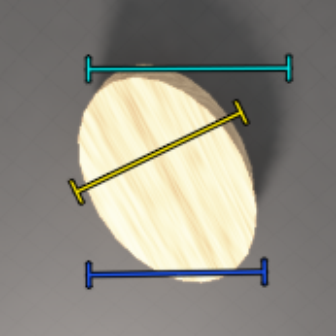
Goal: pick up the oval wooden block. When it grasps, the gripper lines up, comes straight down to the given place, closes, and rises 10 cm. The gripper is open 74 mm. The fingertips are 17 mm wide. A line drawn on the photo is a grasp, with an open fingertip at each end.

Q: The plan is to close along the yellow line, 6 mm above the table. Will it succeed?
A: Yes
